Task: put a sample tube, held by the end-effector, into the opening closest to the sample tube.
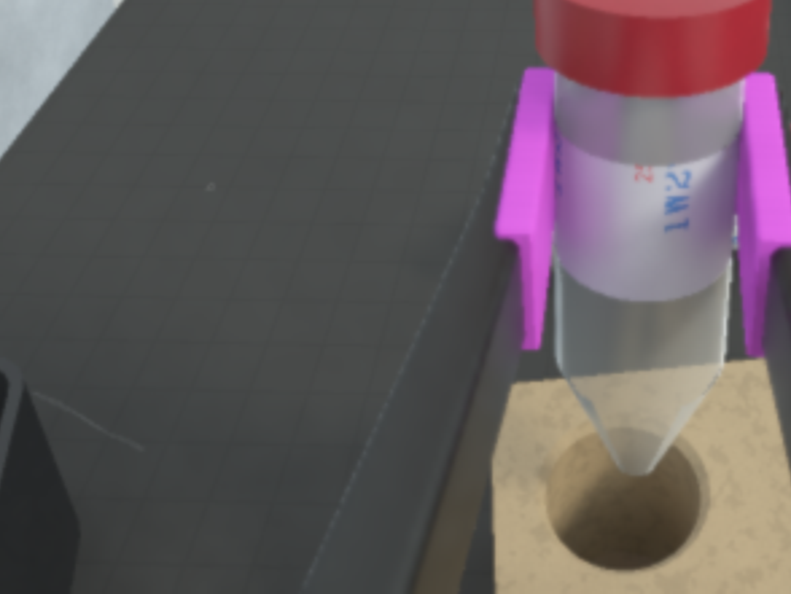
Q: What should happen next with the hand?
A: Tilt the sample tube's tail end 6 degrees closer to the camera, pivoting on its tip. Shift the sample tube 0.0023 m left and 0.0026 m farther from the camera. Then guide it straight in.
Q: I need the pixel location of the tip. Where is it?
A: (635, 459)
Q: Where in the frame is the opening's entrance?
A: (623, 489)
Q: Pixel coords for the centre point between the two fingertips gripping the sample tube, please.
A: (647, 126)
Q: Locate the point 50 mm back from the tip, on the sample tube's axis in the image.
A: (644, 230)
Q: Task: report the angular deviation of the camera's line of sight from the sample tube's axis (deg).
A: 42 degrees
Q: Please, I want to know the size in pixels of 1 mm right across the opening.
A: 5.4
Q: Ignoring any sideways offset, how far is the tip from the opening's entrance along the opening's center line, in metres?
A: 0.0123 m
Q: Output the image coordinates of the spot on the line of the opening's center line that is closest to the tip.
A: (623, 446)
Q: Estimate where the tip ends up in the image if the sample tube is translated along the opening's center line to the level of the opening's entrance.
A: (635, 502)
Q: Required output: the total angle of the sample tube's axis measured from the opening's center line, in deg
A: 6 degrees
